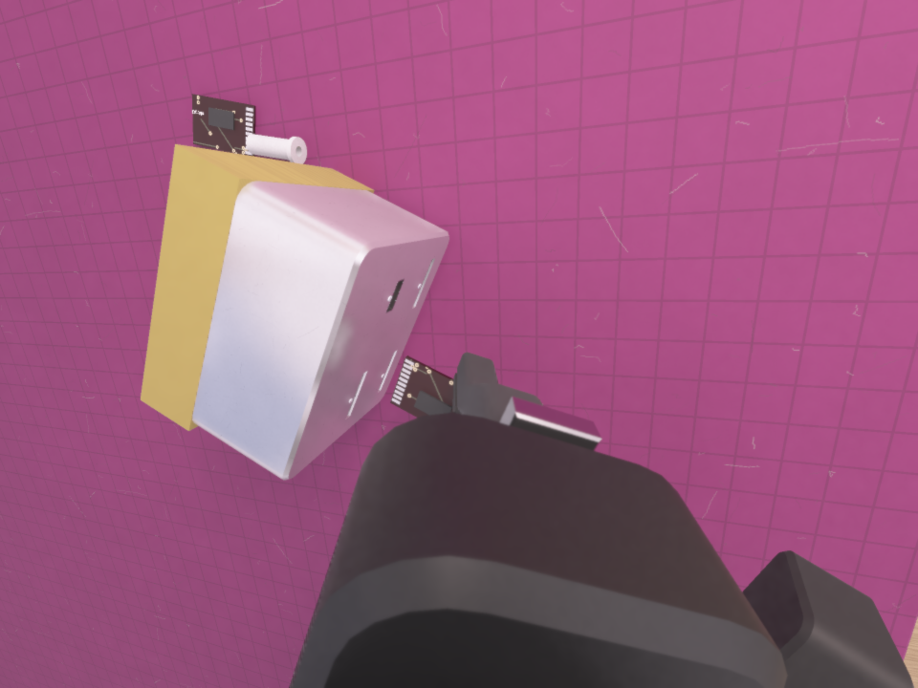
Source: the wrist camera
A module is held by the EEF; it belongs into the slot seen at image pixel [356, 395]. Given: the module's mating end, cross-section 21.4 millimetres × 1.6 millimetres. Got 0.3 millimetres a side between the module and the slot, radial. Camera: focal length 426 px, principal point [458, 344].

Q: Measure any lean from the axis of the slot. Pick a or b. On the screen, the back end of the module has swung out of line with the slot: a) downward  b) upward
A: b
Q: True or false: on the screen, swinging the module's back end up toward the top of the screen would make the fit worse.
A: True
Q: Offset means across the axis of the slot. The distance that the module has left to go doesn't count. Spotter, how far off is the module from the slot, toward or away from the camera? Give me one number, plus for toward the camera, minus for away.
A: +7.3 mm
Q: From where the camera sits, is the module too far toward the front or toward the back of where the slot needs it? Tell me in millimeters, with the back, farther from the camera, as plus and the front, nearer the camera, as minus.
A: -7.3 mm
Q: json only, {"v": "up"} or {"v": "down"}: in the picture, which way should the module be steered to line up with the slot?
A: {"v": "down"}
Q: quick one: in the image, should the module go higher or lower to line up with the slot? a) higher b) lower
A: b
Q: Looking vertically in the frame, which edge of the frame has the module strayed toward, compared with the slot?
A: The top edge
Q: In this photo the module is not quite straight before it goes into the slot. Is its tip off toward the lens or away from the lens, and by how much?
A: Away from the lens, 4°
